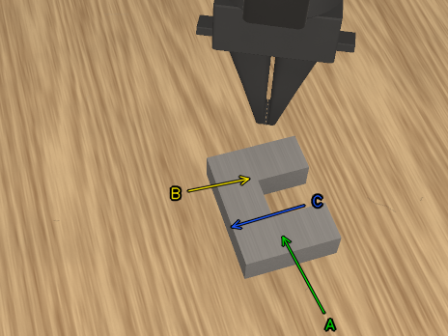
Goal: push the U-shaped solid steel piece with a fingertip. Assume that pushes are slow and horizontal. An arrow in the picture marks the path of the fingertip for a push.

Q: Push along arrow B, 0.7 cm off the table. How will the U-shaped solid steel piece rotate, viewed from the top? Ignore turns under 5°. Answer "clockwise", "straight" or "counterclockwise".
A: clockwise
